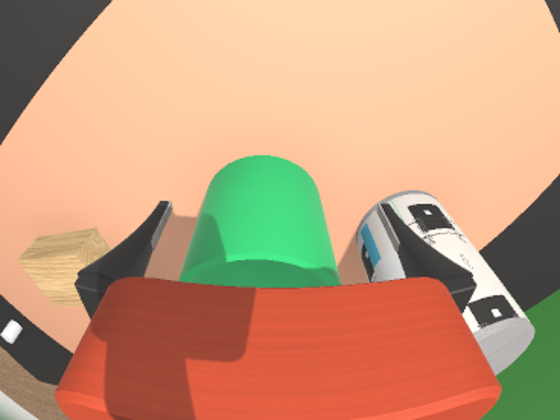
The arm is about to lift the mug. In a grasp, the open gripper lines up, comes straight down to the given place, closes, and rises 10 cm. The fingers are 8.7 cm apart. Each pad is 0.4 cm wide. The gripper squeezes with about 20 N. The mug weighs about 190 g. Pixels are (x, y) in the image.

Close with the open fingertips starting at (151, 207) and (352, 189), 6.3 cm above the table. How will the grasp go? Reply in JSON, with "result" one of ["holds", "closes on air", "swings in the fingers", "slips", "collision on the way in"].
{"result": "closes on air"}
